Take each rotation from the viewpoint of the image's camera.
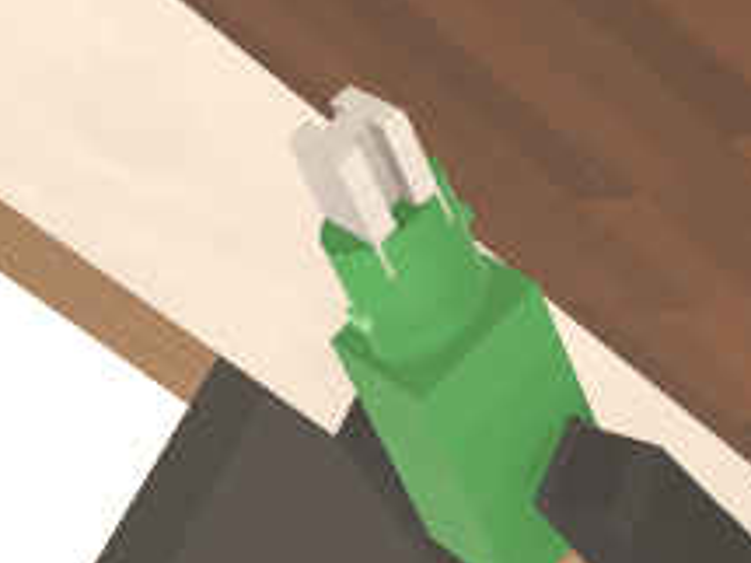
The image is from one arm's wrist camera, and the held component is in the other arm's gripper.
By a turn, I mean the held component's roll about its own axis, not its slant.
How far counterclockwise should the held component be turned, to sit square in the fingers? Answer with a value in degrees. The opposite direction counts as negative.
+14
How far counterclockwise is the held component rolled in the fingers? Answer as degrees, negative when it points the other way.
-14
